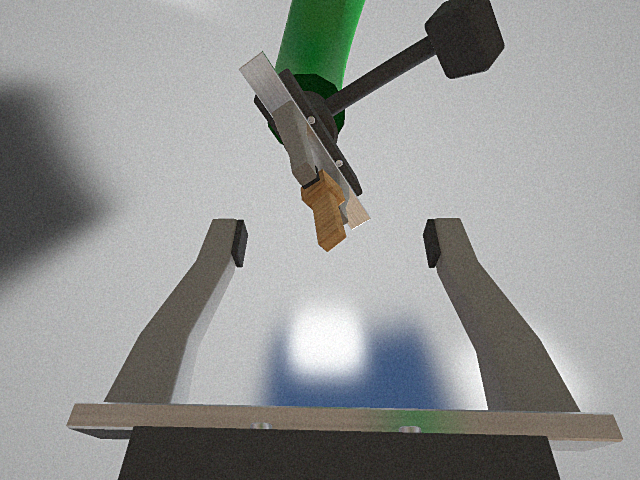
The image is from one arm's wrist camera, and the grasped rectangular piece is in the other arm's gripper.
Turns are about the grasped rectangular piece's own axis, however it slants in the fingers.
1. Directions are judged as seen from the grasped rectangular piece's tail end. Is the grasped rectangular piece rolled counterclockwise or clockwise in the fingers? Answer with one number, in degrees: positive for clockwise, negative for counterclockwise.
9.8
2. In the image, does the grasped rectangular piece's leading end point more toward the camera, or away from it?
toward
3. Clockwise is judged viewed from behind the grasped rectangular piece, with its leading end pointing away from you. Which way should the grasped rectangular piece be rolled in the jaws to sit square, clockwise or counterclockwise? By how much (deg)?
9.8° counterclockwise
